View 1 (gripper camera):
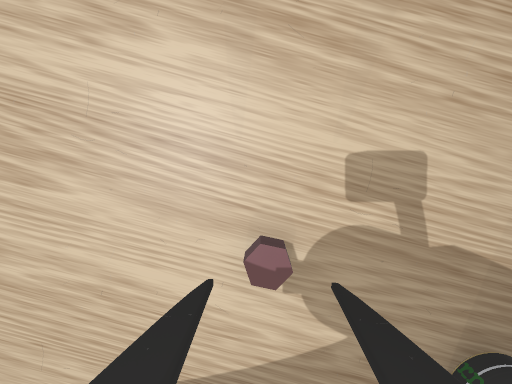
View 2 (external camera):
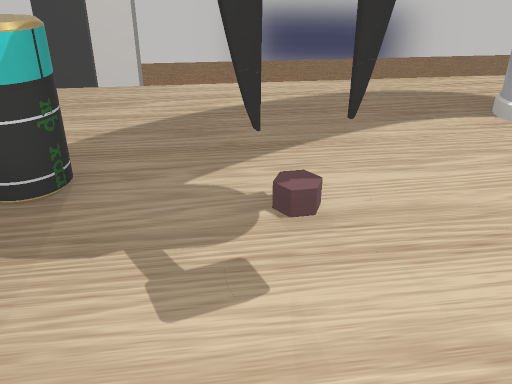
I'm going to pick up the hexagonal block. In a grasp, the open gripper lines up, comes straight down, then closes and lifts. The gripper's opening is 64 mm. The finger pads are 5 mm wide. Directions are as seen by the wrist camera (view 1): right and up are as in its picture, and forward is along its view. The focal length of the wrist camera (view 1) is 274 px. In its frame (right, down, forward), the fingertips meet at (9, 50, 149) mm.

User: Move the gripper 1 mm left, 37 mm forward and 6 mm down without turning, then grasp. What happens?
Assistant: The fingers miss it, and close on air.
